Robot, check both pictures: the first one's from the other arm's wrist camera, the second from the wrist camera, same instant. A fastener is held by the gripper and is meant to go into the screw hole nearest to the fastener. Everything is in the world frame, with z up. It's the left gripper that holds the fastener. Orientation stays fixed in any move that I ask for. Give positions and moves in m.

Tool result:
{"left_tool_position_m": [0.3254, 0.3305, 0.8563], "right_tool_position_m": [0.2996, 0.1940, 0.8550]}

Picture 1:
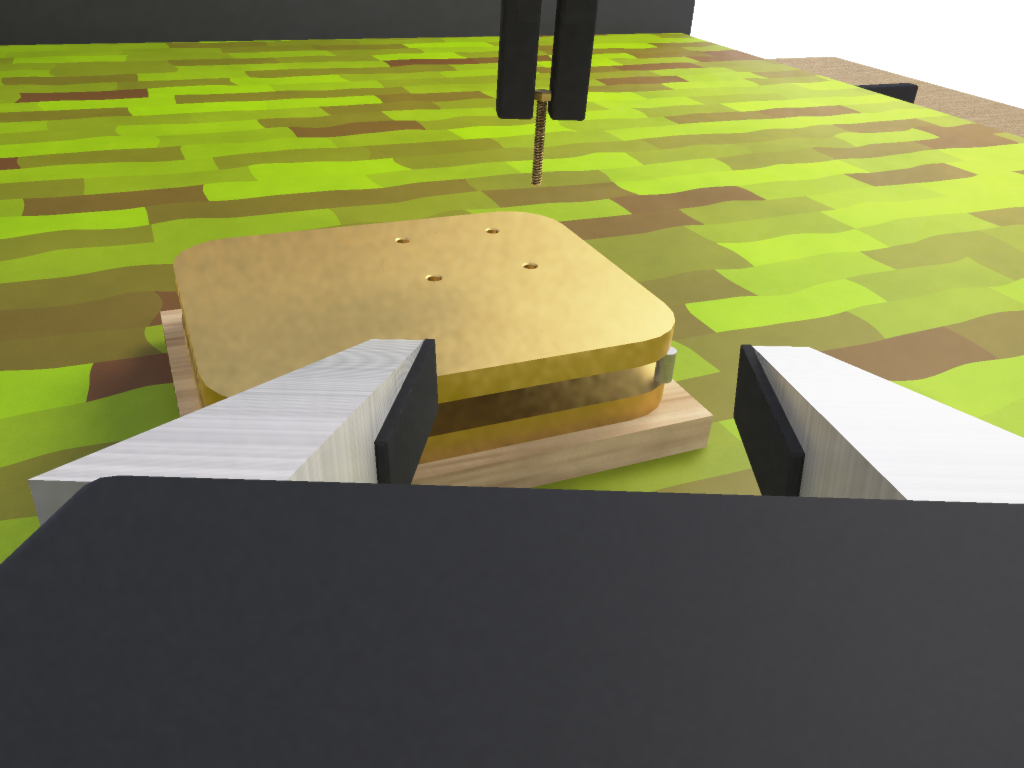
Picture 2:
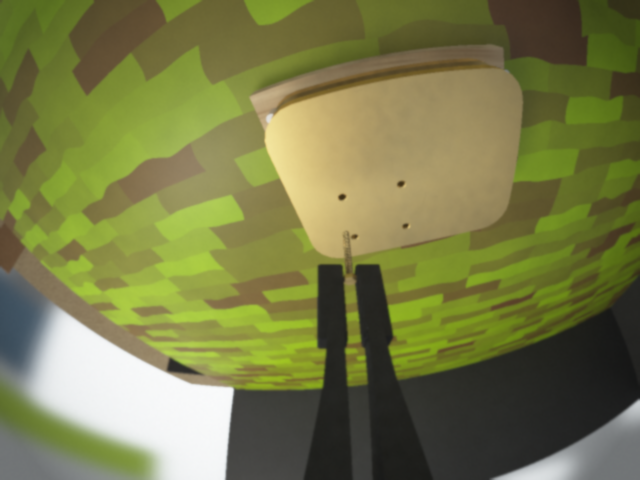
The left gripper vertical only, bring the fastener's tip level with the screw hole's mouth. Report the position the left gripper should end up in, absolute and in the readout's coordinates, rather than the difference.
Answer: [0.3254, 0.3305, 0.8316]
